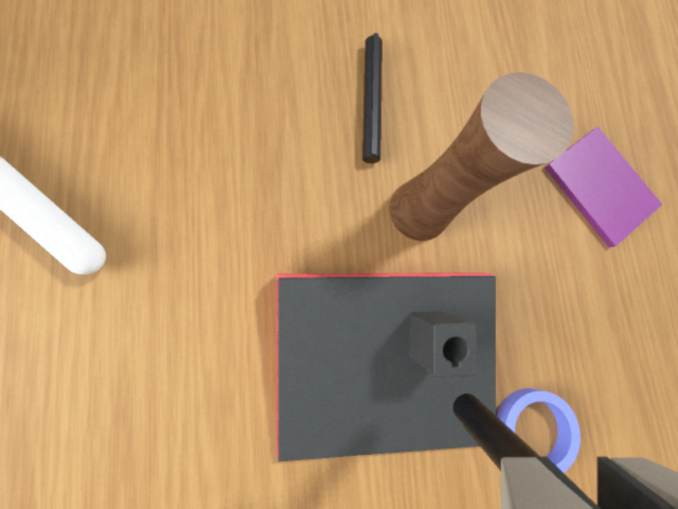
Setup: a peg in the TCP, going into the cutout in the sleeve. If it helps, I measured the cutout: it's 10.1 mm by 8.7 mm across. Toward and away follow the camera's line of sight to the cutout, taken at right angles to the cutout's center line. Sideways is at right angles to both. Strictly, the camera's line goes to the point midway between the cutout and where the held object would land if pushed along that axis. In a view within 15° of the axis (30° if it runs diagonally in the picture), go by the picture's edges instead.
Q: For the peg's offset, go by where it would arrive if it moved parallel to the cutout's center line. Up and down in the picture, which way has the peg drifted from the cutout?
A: Down
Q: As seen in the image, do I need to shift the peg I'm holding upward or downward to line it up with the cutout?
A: upward
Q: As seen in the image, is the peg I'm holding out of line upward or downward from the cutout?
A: downward
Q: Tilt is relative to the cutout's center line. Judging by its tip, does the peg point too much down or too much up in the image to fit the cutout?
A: up
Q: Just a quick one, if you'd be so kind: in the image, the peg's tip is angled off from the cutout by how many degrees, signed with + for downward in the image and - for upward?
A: -2.9°
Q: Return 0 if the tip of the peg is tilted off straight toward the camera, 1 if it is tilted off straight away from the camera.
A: 1
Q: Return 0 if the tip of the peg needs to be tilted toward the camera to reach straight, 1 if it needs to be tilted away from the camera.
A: 0
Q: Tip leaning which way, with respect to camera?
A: Away from the camera.
